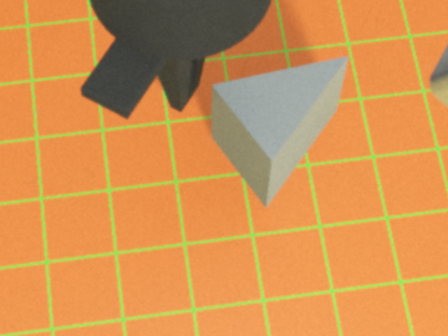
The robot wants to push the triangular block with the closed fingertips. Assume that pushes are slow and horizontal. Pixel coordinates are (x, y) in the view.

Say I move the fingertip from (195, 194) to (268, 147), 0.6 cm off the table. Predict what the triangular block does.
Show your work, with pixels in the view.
In the view, it goes mostly right.
The center of mass is at (274, 126). Projected to the push's height, it's at (272, 144).
The push's line passes through the center of mass.
Pushing right, through the center of mass, slides it with almost no turn.
Answer: It slides along with almost no turn.
